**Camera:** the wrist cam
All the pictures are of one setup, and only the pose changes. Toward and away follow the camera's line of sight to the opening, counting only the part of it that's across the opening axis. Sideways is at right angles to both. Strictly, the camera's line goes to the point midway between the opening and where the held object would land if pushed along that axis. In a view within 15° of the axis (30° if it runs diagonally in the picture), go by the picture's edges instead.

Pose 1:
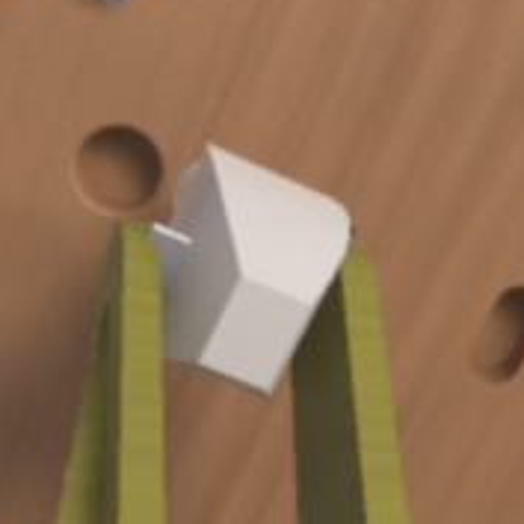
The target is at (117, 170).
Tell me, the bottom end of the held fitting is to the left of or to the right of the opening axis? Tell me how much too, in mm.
11 mm right
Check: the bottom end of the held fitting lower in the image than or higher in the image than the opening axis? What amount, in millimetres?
0 mm
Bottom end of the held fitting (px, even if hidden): (215, 198)
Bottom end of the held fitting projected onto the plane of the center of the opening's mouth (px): (219, 174)
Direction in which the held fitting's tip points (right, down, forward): [-0.11, -0.40, 0.91]

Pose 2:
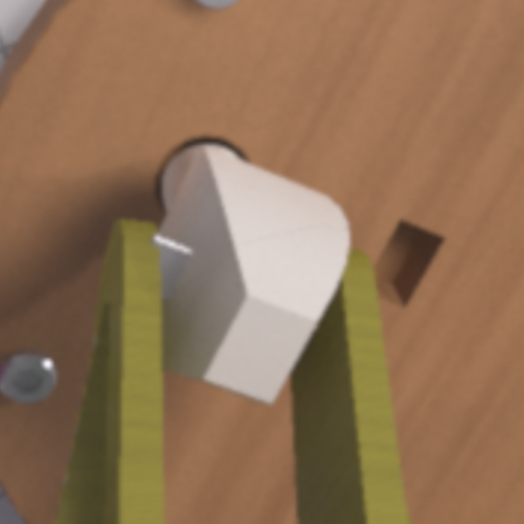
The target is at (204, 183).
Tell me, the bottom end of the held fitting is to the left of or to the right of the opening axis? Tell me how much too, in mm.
0 mm
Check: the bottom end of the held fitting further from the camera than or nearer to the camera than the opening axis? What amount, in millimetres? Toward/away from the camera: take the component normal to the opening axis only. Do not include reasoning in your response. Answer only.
0 mm
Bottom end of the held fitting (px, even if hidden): (204, 184)
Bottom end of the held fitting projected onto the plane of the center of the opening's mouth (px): (204, 183)
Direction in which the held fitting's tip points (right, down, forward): [-0.15, -0.47, 0.87]

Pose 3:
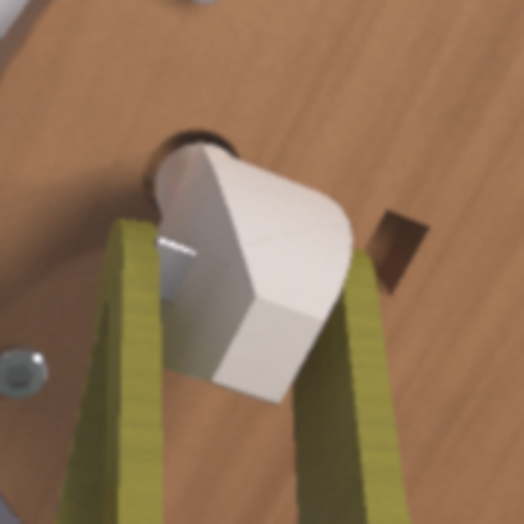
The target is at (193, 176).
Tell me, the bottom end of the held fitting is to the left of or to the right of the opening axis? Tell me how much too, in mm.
0 mm
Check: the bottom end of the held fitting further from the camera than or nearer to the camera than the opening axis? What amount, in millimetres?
0 mm
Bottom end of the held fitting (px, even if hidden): (197, 183)
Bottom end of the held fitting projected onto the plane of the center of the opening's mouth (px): (194, 178)
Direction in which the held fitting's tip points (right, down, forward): [-0.19, -0.48, 0.86]
